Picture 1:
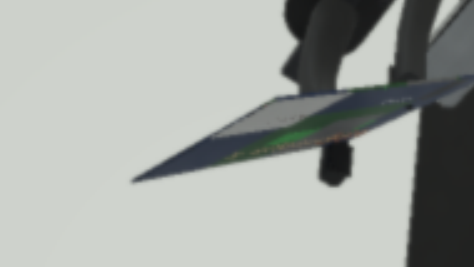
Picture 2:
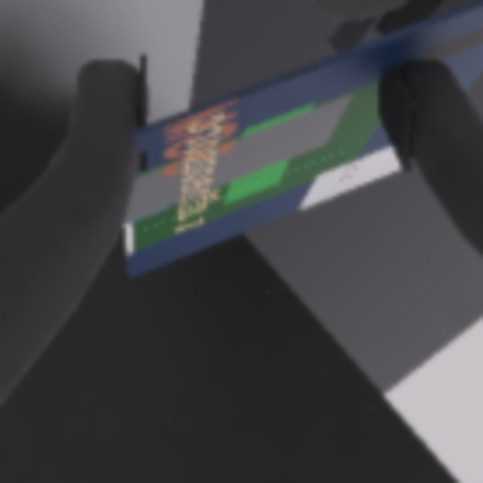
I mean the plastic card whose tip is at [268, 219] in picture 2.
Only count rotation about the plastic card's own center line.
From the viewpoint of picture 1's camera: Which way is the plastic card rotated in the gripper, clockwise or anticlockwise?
clockwise
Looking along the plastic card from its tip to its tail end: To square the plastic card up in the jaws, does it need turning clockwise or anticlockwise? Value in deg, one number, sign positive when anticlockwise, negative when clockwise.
21.1
